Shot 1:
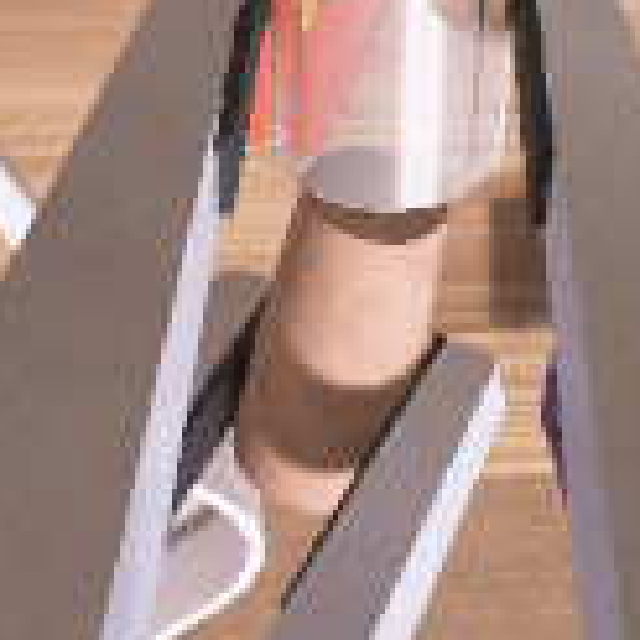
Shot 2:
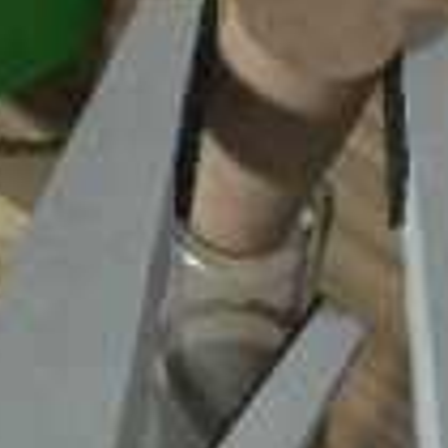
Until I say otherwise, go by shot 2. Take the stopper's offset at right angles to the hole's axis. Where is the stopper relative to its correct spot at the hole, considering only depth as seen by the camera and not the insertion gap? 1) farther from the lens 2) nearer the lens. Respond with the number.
2
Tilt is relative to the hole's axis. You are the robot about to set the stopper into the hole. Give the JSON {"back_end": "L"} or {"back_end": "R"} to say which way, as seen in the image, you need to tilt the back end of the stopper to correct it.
{"back_end": "L"}
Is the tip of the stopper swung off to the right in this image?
No.
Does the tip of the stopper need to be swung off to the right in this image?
Yes.
